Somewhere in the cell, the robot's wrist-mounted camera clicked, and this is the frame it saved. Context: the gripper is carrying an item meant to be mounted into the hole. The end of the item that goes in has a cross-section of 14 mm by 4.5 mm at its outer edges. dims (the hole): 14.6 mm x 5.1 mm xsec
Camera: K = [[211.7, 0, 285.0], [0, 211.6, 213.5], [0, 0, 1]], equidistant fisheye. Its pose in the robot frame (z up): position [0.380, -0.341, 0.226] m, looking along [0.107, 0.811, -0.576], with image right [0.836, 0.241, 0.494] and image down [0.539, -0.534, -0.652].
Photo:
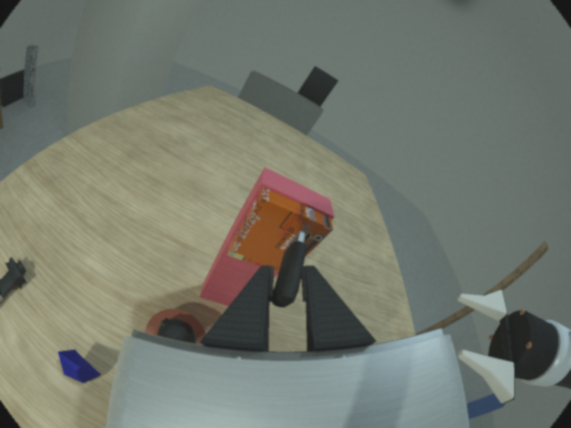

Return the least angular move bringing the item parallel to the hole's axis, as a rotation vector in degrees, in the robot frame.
[-5, -1, 11]
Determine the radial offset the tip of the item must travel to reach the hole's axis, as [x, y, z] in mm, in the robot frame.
[3.6, 1.0, -1.1]
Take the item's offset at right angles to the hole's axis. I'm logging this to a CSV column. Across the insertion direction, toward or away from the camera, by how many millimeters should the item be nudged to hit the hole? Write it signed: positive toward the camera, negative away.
-3
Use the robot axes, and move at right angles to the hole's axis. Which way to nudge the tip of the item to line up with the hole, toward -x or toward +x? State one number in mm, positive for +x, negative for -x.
4
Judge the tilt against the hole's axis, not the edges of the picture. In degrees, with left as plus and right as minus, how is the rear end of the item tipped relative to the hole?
+11.5°
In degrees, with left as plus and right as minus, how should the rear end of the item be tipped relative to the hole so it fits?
-11.5°
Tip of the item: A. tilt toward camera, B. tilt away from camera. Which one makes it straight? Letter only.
A
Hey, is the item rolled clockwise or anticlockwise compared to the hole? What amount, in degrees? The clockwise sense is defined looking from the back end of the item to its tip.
anticlockwise, 1.3°
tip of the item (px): (297, 237)
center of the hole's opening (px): (302, 239)
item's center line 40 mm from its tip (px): (283, 298)
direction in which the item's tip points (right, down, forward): [0.20, -0.63, 0.75]
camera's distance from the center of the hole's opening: 12.8 cm
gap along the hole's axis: 1 mm
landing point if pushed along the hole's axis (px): (297, 236)
